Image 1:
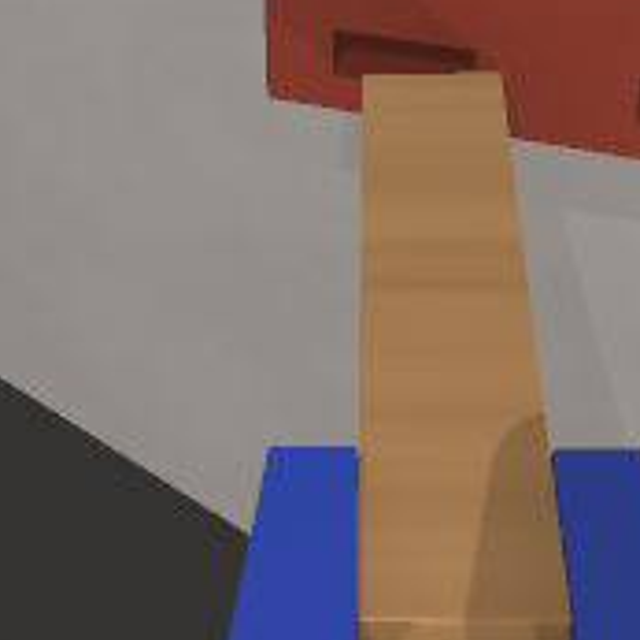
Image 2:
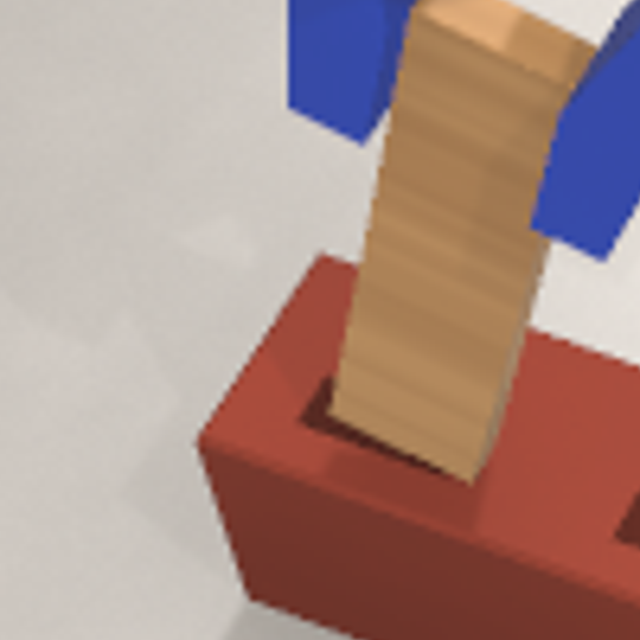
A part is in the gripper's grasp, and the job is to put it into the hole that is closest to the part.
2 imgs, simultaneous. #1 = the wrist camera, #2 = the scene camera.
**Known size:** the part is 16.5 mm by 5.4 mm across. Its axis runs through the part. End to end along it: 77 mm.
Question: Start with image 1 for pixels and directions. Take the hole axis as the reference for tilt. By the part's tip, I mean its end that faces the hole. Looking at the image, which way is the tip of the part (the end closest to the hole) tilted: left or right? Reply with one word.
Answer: left

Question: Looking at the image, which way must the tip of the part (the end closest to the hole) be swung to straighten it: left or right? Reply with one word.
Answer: right

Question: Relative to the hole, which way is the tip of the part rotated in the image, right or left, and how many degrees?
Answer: Left, 14 degrees

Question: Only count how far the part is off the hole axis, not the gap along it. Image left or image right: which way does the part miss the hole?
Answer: Image right

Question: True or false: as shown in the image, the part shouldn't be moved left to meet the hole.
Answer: False

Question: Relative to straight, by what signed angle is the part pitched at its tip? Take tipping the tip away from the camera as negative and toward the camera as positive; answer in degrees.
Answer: -6°

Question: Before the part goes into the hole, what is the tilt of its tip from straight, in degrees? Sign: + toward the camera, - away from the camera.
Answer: -6°
